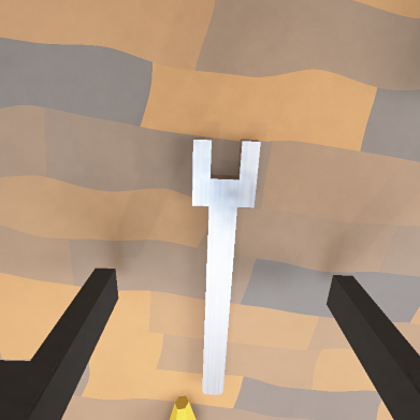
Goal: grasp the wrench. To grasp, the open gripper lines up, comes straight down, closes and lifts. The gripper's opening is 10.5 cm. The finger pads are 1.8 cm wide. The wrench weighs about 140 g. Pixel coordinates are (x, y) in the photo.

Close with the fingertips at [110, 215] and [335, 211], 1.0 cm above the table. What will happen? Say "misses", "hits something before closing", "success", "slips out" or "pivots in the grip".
misses
